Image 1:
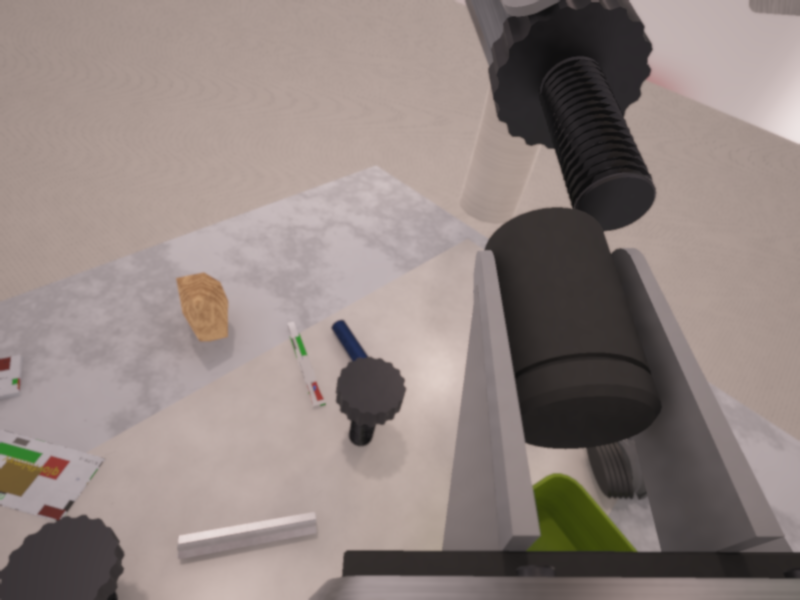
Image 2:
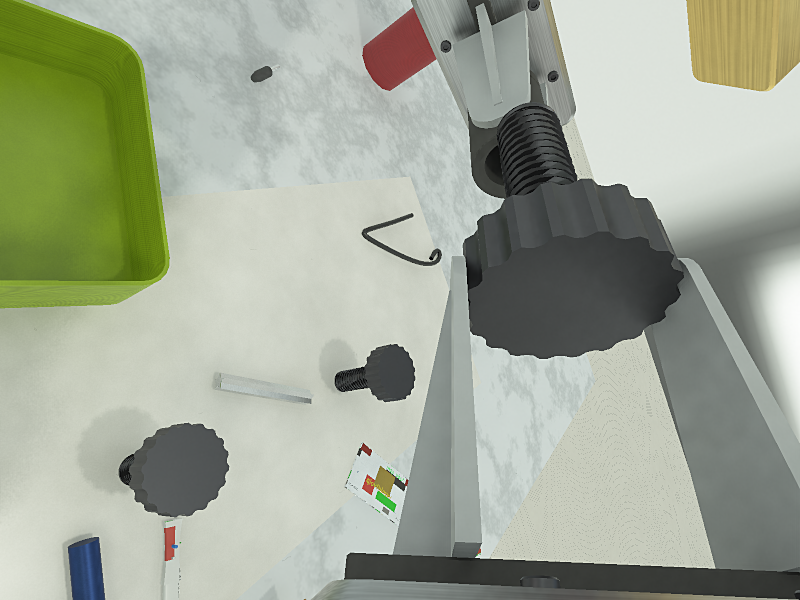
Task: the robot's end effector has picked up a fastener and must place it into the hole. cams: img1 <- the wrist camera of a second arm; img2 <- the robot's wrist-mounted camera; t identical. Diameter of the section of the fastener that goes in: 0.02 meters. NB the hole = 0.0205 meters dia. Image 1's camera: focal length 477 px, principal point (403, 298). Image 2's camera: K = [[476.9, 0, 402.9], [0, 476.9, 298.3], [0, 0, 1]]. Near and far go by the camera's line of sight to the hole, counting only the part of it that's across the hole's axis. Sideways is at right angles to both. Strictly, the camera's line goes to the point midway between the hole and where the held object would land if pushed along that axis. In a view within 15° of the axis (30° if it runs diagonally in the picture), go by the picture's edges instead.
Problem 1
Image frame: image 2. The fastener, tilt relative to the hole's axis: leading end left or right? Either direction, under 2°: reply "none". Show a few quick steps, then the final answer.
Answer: Leading end at (527, 129)
50 mm back along its center line: (553, 242)
If it were straight, that would be at (549, 242)
The difference has a component of 4.2 px right
At about 4.12 px/mm, that's 4.2 / 4.12 = 1.0 mm
Its tail end leans asin(1.0 / 50) = 1° that way, so its leading end points left
=> none

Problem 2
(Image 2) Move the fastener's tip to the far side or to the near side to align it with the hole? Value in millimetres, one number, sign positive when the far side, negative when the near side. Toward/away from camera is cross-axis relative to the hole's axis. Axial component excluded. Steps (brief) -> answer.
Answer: Image 2: leading end at (527, 129), hole at (513, 167)
Image 1: leading end at (614, 206), hole at (542, 249)
Let g be the gap along the axis, d the offset away from image 2's camera, and s the offset to the right in image 2
s ≈ 6.4 mm
In image 2 it looks -10.7 mm out along the axis: 0.62 g + 0.78 d - 0.02 s = -10.7
In image 1 it looks 19.0 mm across the axis (right is positive): -0.98 d + 0.18 s = 19.0
Solving: g = 5.9 mm, d = -18.2 mm
=> +18.2
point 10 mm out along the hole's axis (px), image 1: (536, 222)
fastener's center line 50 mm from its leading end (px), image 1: (573, 92)
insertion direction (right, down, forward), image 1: [-0.01, 0.80, -0.60]
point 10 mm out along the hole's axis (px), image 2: (516, 185)
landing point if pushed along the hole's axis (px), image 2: (525, 118)
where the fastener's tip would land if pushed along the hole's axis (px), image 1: (621, 223)

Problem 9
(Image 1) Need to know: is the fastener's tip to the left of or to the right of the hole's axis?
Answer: right

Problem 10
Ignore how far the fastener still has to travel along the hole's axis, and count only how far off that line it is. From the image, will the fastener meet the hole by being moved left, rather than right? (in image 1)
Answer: Yes
